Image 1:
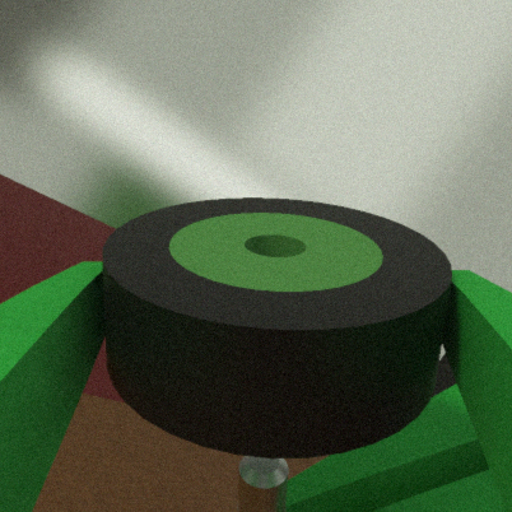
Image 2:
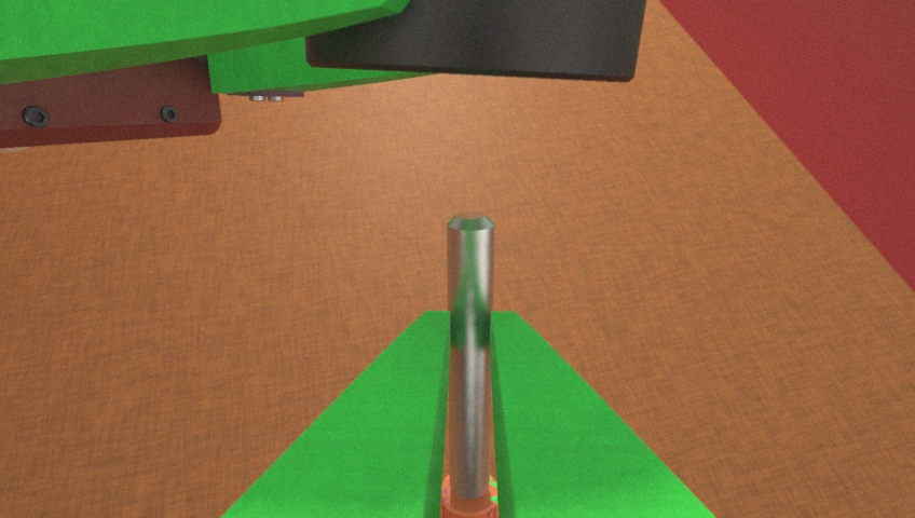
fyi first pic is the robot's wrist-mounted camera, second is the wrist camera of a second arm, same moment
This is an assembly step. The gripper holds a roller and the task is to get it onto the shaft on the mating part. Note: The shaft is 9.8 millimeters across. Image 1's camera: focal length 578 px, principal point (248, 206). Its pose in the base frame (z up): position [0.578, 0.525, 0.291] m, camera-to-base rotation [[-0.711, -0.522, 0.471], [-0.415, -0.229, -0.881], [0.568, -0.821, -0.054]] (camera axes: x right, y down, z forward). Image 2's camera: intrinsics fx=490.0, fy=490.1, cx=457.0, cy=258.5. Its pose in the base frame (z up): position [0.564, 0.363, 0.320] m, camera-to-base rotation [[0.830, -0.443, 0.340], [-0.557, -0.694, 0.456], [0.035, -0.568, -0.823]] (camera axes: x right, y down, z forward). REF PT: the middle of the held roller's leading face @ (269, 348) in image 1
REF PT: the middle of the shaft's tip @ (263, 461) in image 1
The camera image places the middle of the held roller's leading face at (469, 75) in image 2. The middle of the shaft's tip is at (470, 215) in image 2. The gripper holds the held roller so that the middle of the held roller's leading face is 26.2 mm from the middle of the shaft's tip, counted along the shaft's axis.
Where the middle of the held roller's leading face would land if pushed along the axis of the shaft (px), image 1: (264, 462)
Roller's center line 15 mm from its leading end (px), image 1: (274, 271)
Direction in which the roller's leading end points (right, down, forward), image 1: [-0.04, 0.95, 0.30]
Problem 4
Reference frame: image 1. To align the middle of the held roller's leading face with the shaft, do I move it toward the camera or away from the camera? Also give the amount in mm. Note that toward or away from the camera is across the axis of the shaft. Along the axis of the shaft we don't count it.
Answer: Away, 0.4 mm
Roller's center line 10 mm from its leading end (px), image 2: (472, 13)
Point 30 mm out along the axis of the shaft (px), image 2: (471, 52)
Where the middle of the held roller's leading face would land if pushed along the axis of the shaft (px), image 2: (468, 215)
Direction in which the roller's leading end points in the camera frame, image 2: [-0.05, 0.94, 0.35]
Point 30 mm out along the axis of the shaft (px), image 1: (270, 329)
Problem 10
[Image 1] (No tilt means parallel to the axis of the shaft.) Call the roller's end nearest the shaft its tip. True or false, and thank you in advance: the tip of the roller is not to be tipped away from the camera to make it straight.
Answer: False
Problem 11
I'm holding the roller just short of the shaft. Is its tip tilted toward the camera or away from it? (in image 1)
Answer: Toward the camera.
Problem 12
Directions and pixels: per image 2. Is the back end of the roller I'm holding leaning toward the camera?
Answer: Yes.
